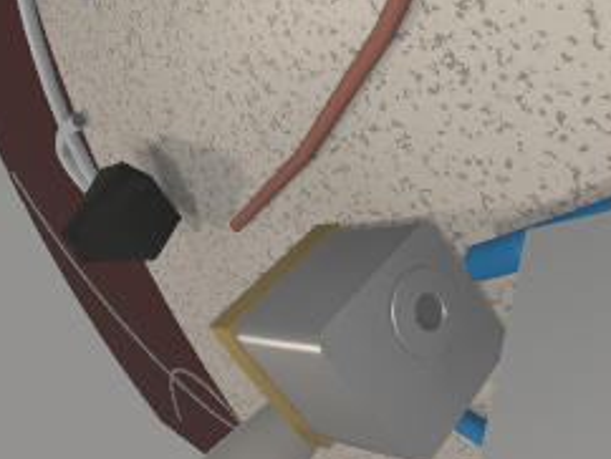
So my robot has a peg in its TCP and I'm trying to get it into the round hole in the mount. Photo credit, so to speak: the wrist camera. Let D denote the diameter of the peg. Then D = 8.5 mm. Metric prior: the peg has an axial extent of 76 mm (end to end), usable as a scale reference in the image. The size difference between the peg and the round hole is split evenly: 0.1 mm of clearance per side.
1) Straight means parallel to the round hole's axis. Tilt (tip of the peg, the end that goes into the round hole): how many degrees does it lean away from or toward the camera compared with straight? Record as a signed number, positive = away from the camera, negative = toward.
11°
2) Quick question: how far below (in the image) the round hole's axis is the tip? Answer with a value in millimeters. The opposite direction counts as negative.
-11.2
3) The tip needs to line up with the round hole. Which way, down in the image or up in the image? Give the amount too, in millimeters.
down, 11.2 mm
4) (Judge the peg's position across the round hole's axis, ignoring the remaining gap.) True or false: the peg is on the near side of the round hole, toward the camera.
False
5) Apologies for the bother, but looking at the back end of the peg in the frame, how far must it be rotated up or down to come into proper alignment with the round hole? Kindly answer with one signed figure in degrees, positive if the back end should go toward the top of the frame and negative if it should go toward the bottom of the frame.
-7°
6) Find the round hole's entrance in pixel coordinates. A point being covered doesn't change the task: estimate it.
(430, 312)
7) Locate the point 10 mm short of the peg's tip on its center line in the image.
(507, 254)
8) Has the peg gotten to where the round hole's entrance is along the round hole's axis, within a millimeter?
no
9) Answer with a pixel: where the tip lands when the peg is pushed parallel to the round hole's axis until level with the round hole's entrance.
(431, 265)
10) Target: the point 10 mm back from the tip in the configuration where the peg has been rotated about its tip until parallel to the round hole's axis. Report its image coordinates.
(514, 259)
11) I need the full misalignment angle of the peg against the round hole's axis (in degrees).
13°
